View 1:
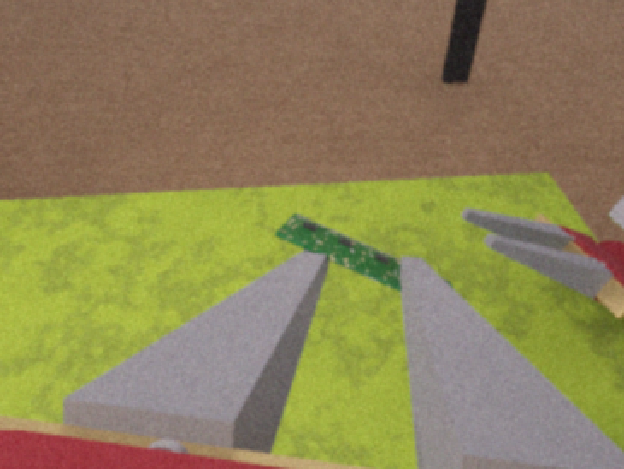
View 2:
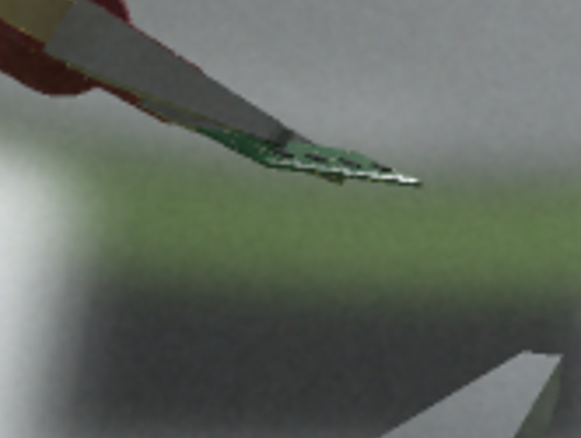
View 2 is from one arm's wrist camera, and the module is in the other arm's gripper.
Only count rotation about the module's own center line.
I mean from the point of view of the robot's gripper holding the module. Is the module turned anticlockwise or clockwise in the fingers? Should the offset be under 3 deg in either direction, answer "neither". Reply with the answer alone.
clockwise

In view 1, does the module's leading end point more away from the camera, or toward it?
away
